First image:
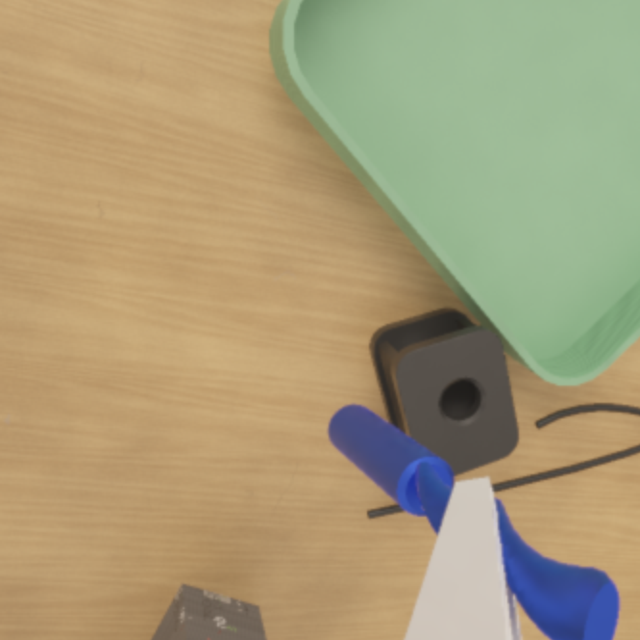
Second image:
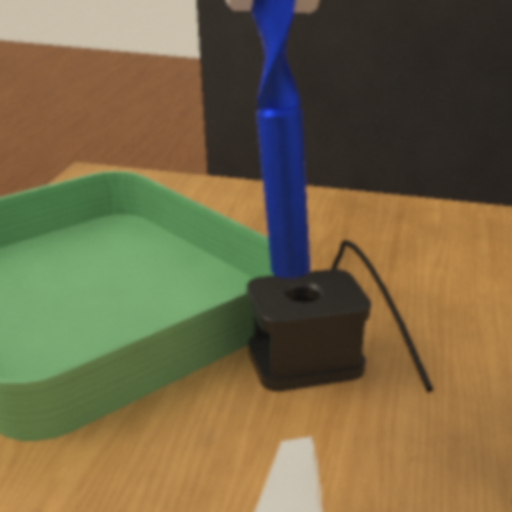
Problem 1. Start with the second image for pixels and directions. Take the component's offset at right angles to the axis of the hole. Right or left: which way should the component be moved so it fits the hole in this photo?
right

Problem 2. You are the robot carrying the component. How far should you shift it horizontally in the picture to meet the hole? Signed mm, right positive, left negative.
+4.3 mm

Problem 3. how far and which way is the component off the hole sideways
4.3 mm left

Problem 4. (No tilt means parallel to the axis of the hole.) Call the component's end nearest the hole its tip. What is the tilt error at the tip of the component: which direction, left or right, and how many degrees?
Right, 5°

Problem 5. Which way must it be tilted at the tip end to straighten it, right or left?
left

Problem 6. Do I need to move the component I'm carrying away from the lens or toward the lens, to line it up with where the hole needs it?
I need to move it away from the lens.

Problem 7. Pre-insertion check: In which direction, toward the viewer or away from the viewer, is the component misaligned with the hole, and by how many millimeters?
Toward the viewer, 40.6 mm

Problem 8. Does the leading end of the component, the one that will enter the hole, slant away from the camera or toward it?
toward
